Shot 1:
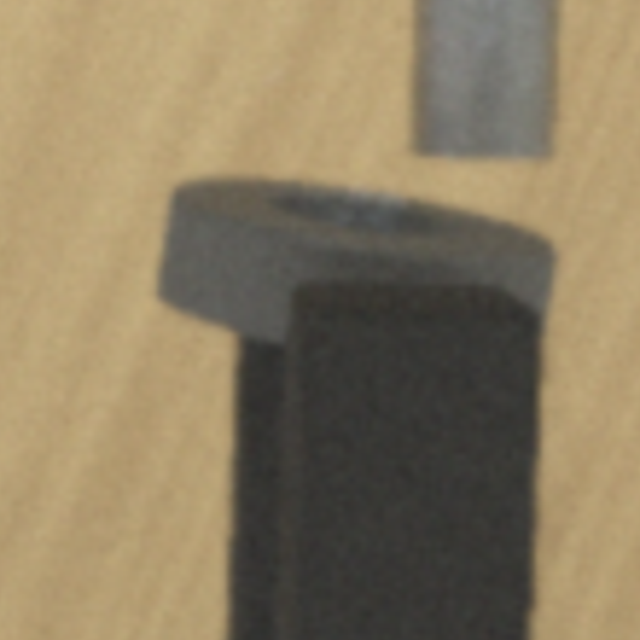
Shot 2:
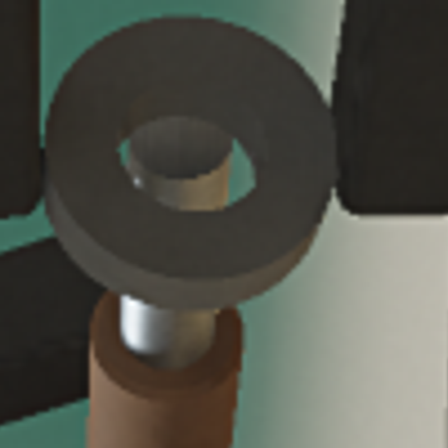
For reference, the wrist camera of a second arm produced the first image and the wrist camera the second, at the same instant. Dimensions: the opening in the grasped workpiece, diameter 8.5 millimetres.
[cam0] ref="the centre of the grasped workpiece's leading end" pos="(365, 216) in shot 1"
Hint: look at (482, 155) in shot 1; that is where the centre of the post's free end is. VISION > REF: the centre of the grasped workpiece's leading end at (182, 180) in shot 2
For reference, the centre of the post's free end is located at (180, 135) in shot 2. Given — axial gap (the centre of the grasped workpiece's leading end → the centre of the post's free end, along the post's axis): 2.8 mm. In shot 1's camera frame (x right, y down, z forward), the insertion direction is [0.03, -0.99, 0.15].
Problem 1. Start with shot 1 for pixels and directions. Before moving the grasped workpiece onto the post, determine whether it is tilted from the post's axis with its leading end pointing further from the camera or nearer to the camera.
nearer

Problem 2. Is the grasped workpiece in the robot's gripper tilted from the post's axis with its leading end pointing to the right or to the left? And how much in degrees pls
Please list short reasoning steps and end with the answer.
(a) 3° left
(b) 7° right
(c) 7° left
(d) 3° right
Leading end at (365, 216)
10 mm back along its center line: (329, 438)
If it were straight, that would be at (357, 443)
The difference has a component of 28.0 px to the left
At about 23.08 px/mm, that's 28.0 / 23.08 = 1.2 mm
Its rear end leans asin(1.2 / 10) = 7° that way, so its leading end points to the right
Final answer: b

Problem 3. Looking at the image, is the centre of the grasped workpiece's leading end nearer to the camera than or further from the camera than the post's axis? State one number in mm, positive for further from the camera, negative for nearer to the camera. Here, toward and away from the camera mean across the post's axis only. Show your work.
Shot 1: leading end at (365, 216), post at (482, 155)
Shot 2: leading end at (182, 180), post at (180, 135)
Let g be the gap along the axis, d the offset away from shot 1's camera, and s the offset to the right in shot 1
s ≈ -5.0 mm
In shot 1 it looks 2.8 mm out along the axis: 1.0 g - 0.06 d = 2.8
In shot 2 it looks 0.3 mm across the axis (right is positive): 0.98 d - 0.21 s = 0.3
Solving: g = 2.8 mm, d = -0.8 mm
Final answer: -0.8
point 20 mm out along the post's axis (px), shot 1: (465, 606)
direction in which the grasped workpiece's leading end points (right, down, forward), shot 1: [0.16, -0.98, 0.08]
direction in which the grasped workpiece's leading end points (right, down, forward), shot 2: [-0.11, 0.43, 0.89]
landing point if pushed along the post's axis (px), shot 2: (181, 205)
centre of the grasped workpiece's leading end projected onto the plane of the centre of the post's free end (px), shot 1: (367, 152)
